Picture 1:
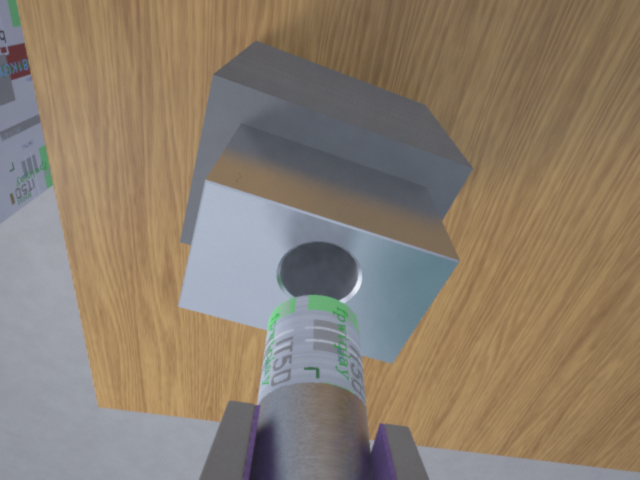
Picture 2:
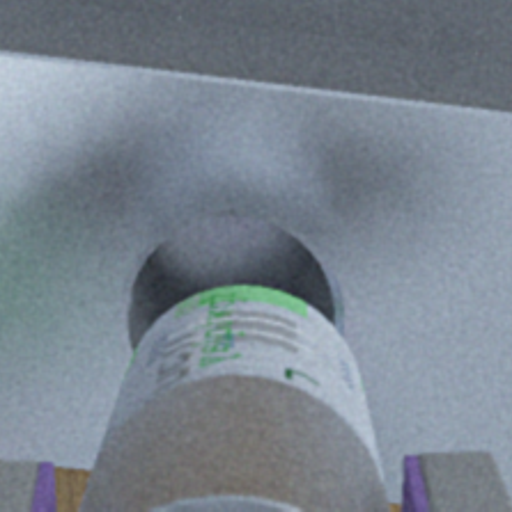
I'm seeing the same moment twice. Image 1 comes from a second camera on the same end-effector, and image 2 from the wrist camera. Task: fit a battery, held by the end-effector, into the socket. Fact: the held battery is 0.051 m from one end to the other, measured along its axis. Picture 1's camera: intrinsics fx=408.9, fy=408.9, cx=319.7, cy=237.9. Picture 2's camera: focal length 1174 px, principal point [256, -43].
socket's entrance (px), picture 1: [319, 276]
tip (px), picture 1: [313, 326]
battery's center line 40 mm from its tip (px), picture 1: [310, 472]
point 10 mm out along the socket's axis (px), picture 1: [318, 296]
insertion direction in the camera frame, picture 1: [0.02, -0.53, 0.85]
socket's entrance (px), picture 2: [231, 321]
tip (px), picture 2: [242, 405]
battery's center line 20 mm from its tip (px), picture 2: [238, 489]
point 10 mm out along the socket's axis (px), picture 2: [231, 353]
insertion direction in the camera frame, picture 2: [-0.03, -0.07, 1.00]
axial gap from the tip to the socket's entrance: 23.8 mm
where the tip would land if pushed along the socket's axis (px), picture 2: [239, 322]
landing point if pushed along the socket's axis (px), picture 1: [316, 276]
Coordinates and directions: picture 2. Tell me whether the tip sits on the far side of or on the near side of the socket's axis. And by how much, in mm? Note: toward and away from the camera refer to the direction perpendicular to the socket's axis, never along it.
far side, 0.1 mm
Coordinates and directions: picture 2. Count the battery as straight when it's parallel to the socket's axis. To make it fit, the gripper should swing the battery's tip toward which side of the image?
Left
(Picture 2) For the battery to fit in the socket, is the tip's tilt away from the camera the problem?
Yes
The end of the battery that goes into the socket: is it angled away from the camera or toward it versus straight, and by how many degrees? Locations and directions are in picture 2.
Away from the camera, 4°
